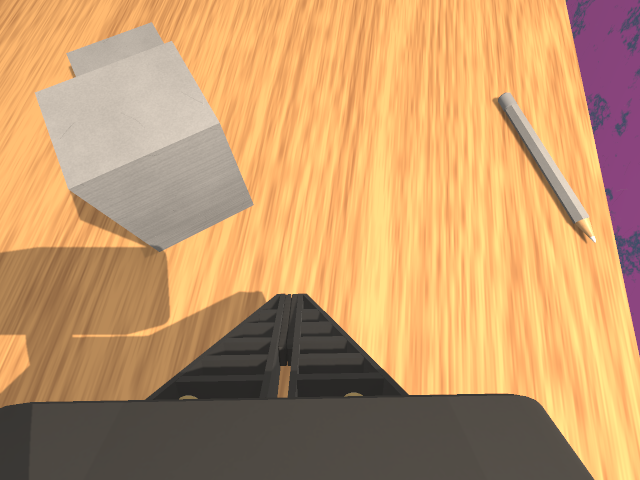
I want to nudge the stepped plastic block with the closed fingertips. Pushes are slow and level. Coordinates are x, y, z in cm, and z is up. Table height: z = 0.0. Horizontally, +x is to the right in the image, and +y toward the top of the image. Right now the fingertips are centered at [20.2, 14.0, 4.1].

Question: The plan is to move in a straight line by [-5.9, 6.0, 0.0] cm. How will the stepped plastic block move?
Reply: It slides along with almost no turn.

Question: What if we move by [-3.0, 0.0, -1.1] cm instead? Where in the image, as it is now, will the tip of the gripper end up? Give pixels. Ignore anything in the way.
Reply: [222, 306]
